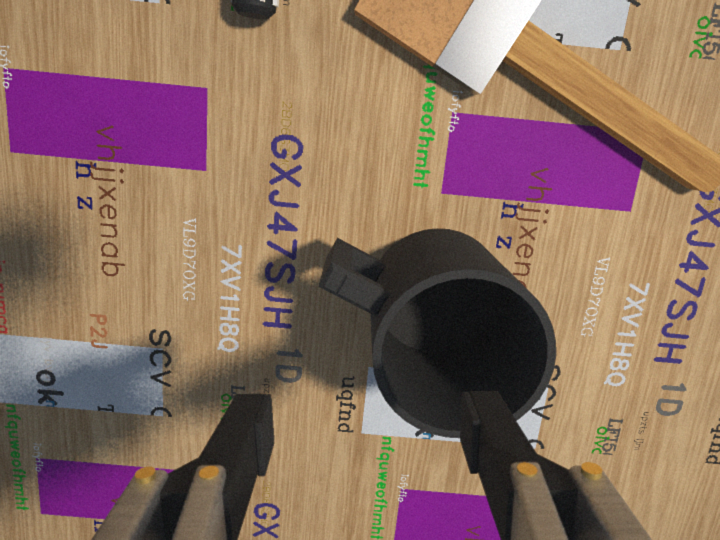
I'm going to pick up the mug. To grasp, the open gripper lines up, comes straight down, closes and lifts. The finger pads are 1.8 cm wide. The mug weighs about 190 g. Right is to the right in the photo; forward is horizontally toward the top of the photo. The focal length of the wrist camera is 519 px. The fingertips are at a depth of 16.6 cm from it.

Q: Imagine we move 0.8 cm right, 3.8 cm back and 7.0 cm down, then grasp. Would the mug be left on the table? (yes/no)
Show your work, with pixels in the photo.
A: Open fingertips: (317, 408) and (445, 407)
Their height above the table: 5.9 cm
Way in: a finger hits the mug at (455, 429).
Answer: yes

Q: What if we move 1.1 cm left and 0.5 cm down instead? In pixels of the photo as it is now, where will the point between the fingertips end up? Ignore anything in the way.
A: (334, 408)

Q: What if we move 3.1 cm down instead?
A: (366, 373)

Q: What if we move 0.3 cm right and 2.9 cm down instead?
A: (374, 375)

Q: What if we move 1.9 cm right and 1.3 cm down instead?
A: (421, 396)

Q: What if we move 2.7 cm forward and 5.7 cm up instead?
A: (369, 448)

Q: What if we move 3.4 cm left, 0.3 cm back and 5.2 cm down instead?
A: (283, 356)

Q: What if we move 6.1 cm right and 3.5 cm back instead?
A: (546, 508)
